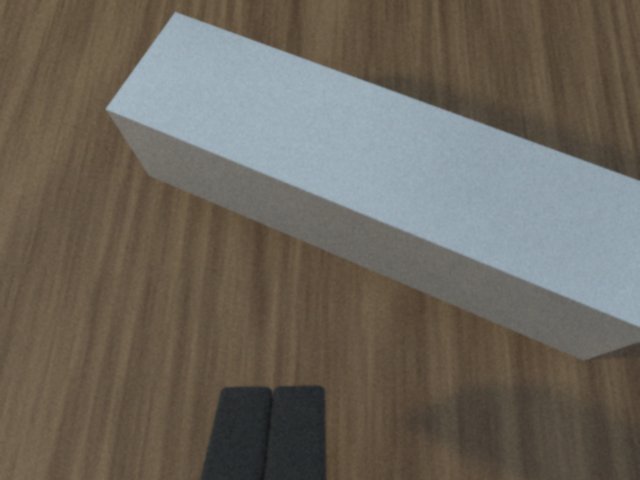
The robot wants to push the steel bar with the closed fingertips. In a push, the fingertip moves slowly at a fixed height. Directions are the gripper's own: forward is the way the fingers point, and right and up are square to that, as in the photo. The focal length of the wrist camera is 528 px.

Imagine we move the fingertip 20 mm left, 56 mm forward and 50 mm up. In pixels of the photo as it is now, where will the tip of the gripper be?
[200, 93]

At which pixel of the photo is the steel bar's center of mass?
[378, 185]

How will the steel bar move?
It slides, and turns clockwise by about 20° (seen from above).
